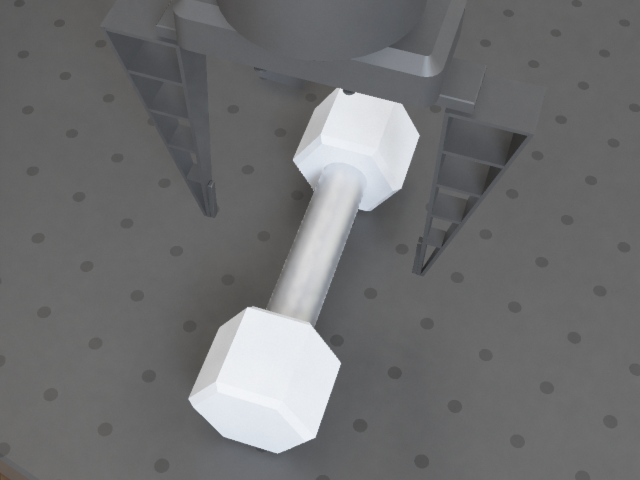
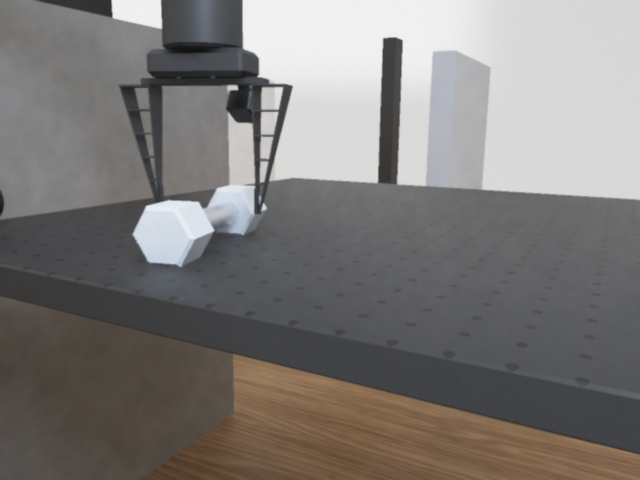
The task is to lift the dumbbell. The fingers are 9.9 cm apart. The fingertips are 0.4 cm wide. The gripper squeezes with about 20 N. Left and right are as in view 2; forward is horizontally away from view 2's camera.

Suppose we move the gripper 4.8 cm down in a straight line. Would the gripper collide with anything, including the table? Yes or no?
Yes
